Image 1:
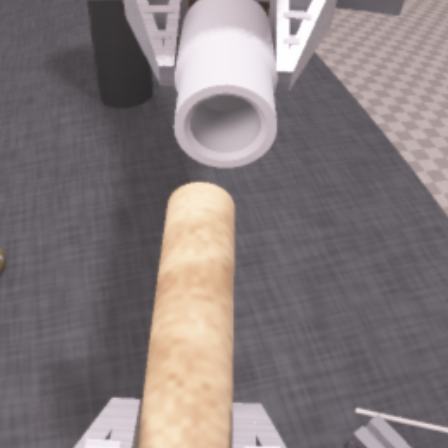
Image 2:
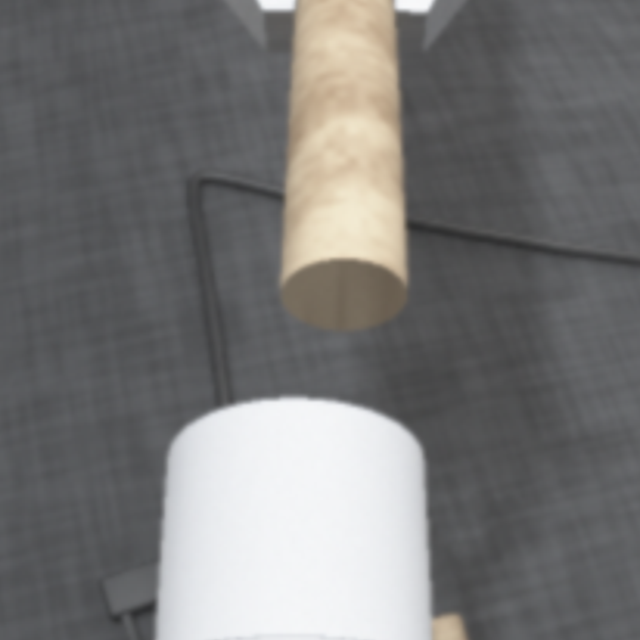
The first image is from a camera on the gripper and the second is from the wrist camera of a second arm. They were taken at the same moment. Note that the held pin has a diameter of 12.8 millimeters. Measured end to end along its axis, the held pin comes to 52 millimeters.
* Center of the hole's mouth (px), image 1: [225, 128]
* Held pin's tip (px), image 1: [201, 208]
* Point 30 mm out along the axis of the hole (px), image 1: [224, 228]
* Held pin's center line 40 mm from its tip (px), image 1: [188, 396]
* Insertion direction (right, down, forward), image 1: [0.01, -0.78, 0.63]
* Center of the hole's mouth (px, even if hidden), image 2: [295, 466]
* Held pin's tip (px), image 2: [344, 295]
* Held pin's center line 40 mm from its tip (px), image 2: [345, 42]
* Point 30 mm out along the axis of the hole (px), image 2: [300, 210]
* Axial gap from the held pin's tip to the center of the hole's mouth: 21.3 mm
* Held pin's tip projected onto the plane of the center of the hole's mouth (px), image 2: [346, 484]
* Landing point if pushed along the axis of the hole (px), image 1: [204, 141]
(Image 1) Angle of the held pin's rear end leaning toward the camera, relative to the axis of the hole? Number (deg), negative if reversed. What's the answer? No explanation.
2
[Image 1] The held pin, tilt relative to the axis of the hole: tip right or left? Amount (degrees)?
Right, 1°
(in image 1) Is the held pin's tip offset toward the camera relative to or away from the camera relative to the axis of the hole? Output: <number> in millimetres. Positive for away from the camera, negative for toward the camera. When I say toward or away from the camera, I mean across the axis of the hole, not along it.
3.6
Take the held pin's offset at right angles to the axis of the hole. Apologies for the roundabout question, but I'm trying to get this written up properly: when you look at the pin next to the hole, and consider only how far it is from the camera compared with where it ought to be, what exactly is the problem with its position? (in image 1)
It's too far from the camera
